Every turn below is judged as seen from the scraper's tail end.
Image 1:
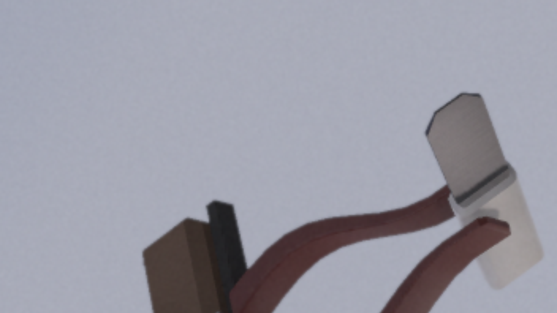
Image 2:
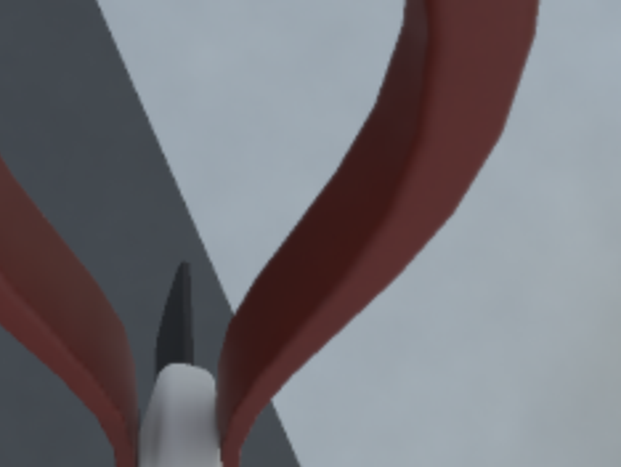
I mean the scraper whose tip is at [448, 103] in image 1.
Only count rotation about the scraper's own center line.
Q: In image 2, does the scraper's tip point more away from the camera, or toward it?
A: away
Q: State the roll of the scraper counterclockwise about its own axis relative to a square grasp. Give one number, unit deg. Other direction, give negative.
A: -18
